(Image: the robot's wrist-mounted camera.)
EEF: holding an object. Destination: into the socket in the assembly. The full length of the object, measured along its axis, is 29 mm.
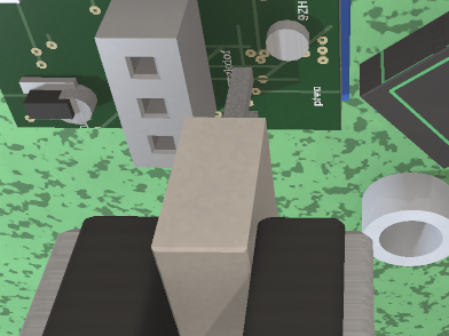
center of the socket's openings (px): [153, 108]
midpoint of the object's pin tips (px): [249, 117]
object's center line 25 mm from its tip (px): [221, 286]
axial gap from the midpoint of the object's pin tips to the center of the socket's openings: 4 mm
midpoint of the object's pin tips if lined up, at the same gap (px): [146, 131]
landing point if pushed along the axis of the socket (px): [253, 94]
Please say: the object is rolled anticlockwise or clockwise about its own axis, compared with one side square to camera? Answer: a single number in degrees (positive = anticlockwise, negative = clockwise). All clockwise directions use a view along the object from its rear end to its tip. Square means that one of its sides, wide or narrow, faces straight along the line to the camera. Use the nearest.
12
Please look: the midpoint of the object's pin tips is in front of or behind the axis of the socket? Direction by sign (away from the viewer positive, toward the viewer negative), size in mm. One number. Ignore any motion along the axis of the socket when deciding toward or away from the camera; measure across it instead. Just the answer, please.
-7
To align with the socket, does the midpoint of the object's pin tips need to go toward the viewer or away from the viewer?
away
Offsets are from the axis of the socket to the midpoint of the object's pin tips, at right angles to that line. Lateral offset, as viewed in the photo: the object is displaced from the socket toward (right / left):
Right
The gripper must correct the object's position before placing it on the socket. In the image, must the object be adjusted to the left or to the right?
To the left
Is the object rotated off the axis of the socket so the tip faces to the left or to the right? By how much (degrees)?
0°
